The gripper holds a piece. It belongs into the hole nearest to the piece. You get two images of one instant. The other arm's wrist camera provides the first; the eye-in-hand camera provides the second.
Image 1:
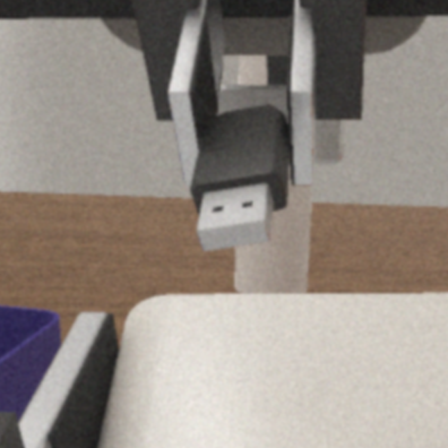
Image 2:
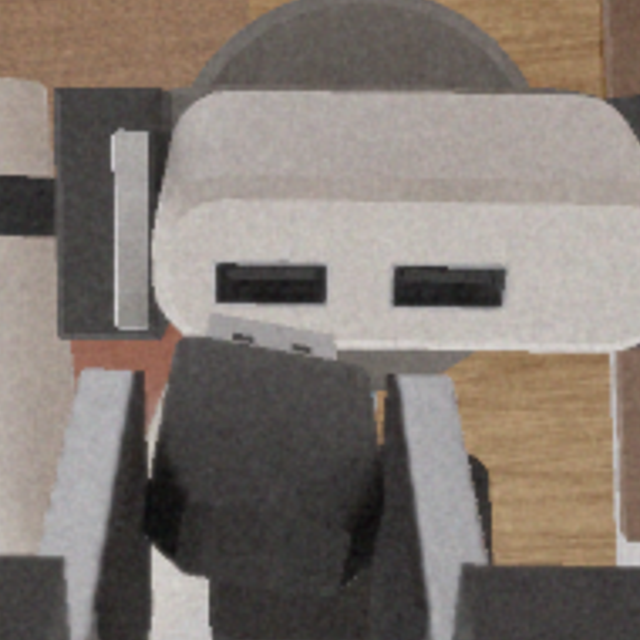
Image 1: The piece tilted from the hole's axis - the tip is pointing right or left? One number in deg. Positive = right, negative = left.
-0.9
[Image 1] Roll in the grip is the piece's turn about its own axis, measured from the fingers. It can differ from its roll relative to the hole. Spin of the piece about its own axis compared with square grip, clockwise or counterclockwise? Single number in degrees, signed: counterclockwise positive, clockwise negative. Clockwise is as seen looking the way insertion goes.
-9.8
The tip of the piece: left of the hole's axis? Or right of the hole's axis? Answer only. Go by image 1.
right
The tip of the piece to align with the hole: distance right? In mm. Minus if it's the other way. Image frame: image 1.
-0.7
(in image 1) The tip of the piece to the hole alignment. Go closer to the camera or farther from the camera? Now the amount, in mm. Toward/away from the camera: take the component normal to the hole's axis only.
closer, 4.7 mm
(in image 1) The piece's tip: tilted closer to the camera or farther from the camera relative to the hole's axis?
closer
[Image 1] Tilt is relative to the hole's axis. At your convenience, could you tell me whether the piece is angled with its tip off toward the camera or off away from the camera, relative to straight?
Toward
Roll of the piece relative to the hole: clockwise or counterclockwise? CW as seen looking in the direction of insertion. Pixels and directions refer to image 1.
clockwise
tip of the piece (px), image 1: (233, 236)
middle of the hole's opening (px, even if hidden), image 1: (218, 326)
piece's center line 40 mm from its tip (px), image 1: (249, 124)
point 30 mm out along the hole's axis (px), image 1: (233, 196)
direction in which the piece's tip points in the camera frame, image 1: [0.00, 0.71, -0.71]
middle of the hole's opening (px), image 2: (270, 284)
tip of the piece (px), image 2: (268, 345)
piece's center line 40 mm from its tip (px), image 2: (262, 541)
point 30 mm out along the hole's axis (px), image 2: (268, 414)
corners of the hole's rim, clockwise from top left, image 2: (214, 263), (327, 264), (325, 304), (215, 303)
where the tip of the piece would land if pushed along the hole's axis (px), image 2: (270, 243)
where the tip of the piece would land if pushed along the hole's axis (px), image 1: (221, 347)
